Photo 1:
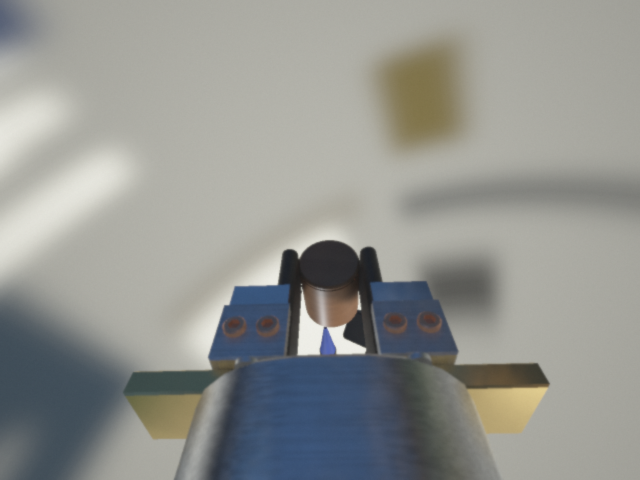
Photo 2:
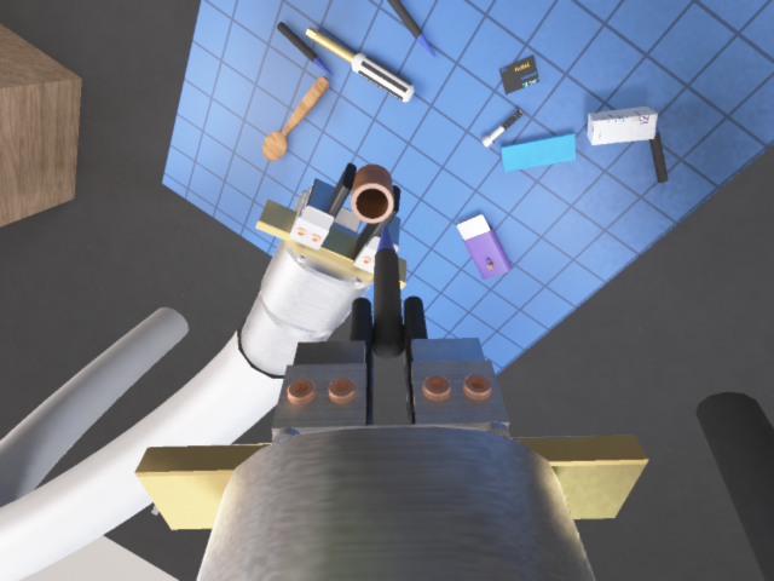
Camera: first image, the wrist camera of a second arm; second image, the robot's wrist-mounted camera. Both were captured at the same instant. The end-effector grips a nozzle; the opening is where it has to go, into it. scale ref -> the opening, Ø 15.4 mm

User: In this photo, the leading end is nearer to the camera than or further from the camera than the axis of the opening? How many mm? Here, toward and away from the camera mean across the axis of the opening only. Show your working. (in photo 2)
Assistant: Leading end at (385, 227), opening at (372, 203)
Gap along the axis ≈ 29.0 mm
Pushed straight in, it lands at (384, 198)
Its miss has a component of 5.1 px nearer to the camera
Scale that way ≈ 2.01 px/mm
Offset = 5.1 / 2.01 = 2.5 mm
Answer: nearer, 2.5 mm
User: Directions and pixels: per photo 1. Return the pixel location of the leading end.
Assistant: (325, 327)
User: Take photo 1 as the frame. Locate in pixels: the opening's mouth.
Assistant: (331, 303)
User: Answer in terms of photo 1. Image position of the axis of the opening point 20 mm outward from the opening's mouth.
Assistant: (333, 327)
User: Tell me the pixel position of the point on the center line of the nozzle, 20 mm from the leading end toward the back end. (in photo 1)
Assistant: (327, 346)
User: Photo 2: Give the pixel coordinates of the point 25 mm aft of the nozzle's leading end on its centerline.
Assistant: (386, 259)
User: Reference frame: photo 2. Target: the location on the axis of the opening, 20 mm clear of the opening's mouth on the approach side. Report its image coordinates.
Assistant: (371, 223)
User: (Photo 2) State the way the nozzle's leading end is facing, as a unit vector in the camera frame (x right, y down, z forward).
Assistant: [-0.01, -0.58, 0.82]
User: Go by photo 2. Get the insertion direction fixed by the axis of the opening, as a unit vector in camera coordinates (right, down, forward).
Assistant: [-0.01, -0.58, 0.82]
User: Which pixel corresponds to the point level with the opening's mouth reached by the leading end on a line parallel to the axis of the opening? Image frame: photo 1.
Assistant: (321, 293)
